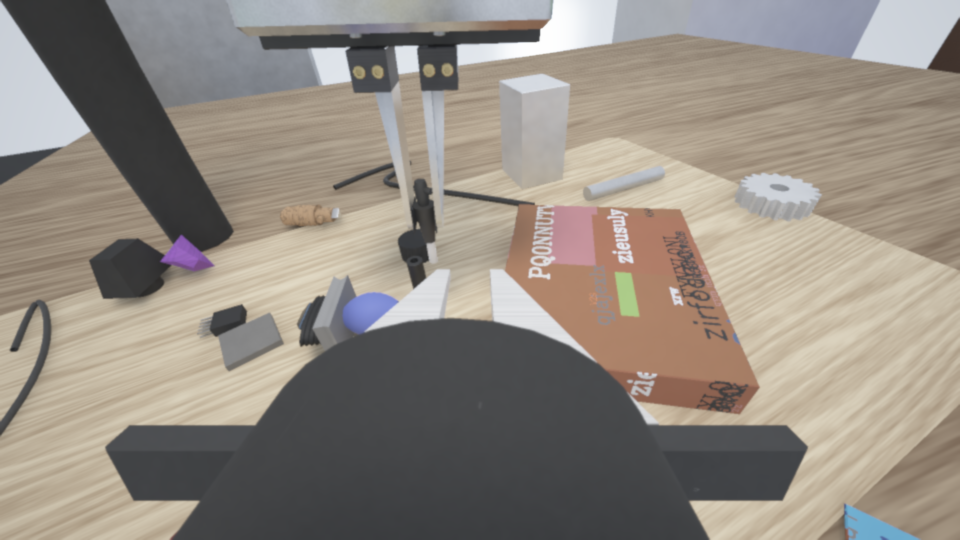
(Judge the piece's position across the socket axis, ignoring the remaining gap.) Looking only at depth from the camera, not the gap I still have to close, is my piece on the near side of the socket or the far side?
It's on the near side.

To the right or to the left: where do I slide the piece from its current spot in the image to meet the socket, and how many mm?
To the left, 12.6 mm
